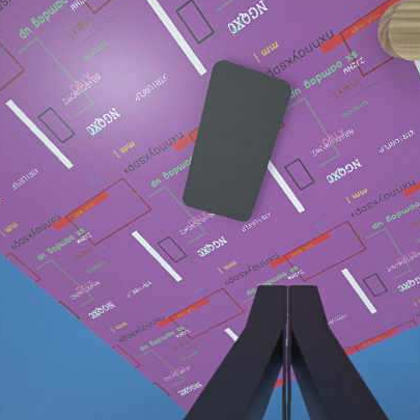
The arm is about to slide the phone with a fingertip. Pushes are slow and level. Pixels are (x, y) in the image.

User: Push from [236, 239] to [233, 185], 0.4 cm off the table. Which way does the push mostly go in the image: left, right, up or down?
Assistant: up

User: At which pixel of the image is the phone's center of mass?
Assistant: [234, 147]

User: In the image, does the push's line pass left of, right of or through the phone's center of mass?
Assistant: Through it

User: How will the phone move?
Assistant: It slides along with almost no turn.
